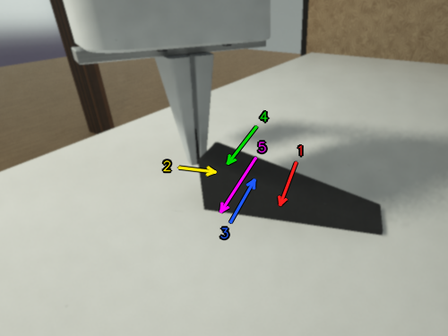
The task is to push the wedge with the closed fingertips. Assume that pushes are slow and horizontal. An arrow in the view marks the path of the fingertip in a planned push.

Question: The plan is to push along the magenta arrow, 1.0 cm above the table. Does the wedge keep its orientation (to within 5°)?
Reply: No

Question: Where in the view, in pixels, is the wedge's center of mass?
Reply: (269, 190)

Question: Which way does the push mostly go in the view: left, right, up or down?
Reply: down
